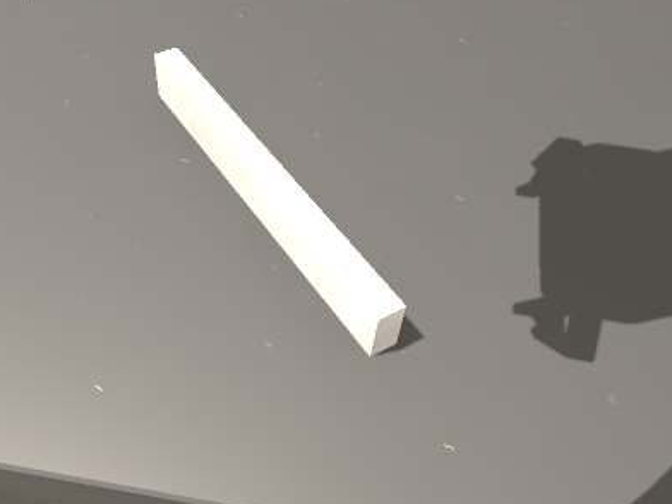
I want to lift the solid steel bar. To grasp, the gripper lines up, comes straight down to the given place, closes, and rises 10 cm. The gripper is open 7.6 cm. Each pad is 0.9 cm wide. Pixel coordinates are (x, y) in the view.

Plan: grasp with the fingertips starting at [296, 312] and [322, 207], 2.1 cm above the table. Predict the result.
It swings in the fingers, since they grip too far from its center of mass.
